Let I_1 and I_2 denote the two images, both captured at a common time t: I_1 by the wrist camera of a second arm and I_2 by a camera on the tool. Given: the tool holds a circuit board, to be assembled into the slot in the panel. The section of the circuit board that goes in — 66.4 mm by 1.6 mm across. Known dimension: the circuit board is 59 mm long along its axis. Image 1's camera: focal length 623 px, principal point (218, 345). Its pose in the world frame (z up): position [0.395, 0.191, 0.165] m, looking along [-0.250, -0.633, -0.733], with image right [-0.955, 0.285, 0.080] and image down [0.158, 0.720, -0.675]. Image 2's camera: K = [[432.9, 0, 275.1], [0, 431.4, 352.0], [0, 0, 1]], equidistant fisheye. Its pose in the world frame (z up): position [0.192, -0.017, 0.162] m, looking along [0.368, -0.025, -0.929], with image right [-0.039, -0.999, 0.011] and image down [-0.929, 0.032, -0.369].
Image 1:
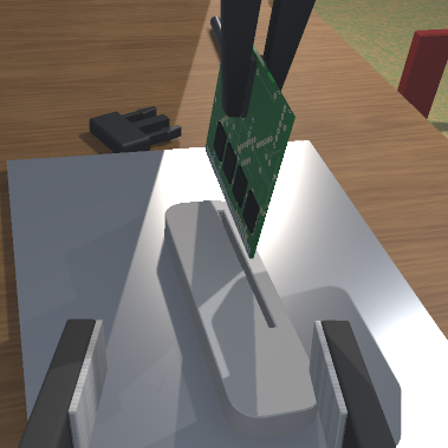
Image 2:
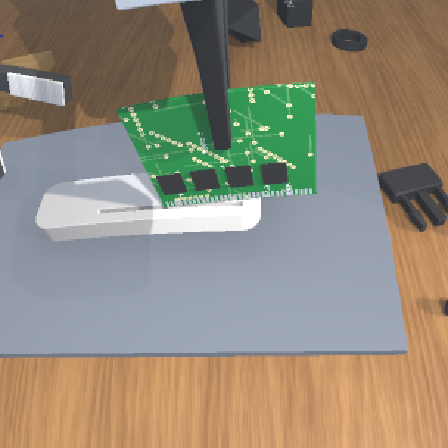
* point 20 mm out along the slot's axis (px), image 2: (158, 174)
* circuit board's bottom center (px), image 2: (238, 198)
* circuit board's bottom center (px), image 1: (227, 200)
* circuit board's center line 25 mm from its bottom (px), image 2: (229, 159)
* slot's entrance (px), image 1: (244, 263)
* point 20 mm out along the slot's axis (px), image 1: (250, 219)
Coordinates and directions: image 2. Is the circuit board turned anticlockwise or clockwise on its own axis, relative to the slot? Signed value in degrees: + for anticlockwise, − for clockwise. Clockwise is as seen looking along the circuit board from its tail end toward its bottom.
1
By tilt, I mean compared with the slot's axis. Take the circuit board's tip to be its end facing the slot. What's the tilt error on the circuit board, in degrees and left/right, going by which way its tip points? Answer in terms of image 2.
6° right
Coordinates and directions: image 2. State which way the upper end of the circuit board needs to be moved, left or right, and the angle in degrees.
Right, 6 degrees
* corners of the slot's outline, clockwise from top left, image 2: (100, 208), (240, 200), (240, 204), (99, 212)
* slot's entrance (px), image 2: (167, 205)
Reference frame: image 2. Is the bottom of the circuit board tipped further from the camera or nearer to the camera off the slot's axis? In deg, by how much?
further, 3°
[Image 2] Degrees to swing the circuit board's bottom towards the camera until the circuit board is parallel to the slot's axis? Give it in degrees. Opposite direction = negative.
3
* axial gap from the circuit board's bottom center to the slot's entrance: 5 mm
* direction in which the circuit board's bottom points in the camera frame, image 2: [0.08, 0.30, 0.95]
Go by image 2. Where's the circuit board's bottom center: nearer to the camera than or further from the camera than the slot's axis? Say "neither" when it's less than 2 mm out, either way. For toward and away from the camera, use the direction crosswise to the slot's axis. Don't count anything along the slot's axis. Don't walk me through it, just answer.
nearer
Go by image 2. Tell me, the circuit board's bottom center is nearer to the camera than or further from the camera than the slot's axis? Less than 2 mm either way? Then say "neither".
nearer
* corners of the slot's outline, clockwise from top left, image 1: (218, 211), (223, 211), (275, 324), (268, 325)
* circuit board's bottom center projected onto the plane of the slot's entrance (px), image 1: (226, 211)
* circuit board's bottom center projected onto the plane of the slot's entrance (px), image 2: (239, 206)
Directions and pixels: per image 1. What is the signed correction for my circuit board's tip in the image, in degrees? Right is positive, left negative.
6°
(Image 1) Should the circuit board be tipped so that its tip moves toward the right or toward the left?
Its tip should move toward the right.
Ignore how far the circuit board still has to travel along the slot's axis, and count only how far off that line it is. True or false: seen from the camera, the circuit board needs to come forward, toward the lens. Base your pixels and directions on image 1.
True
